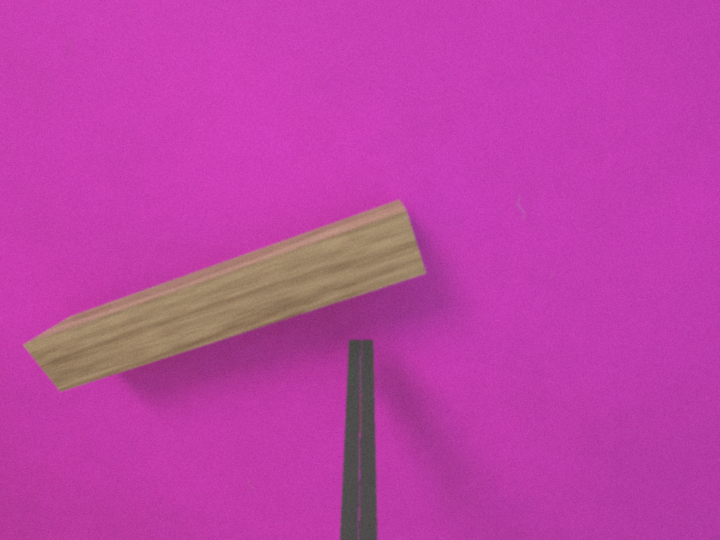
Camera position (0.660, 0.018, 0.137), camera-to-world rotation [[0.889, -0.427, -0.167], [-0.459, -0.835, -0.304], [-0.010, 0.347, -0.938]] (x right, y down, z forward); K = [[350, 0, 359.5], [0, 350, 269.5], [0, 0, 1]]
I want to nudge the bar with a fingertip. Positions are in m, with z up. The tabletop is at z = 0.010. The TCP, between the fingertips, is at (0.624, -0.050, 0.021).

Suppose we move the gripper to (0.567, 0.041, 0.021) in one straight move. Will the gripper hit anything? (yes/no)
yes
